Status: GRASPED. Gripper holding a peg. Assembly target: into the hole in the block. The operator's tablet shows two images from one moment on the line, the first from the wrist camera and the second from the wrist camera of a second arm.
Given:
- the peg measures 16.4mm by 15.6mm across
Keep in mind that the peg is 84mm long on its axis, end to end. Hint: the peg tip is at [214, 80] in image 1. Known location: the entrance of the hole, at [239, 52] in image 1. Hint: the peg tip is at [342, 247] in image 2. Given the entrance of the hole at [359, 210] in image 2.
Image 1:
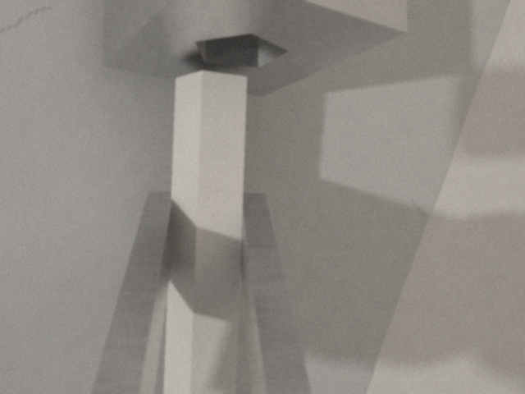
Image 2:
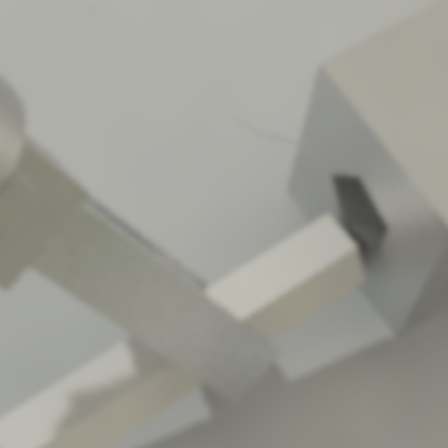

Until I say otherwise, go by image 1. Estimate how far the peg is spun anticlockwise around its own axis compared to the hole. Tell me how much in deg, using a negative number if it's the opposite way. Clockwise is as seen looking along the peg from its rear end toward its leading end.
27
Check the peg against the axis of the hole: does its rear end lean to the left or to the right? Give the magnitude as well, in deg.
1° left
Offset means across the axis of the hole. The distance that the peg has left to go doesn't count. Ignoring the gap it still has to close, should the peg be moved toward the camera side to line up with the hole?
Yes
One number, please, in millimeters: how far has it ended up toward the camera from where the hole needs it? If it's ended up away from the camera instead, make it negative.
-11.6 mm
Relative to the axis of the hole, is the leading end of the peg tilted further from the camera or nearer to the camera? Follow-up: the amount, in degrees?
5° nearer
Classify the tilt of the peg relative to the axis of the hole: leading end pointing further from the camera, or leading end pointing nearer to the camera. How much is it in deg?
5° nearer
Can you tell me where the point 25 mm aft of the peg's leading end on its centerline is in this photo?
[210, 191]
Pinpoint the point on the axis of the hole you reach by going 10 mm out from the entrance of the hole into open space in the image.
[239, 99]
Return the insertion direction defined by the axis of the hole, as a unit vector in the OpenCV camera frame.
[0.01, -0.99, 0.11]
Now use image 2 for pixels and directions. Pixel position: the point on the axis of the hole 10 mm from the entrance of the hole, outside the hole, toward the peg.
[319, 233]
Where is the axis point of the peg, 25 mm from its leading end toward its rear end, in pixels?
[244, 308]
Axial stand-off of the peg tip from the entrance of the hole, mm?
2.4 mm
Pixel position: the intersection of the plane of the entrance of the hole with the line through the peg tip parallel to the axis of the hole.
[351, 242]
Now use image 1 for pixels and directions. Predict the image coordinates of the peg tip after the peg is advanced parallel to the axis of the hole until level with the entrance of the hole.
[214, 69]
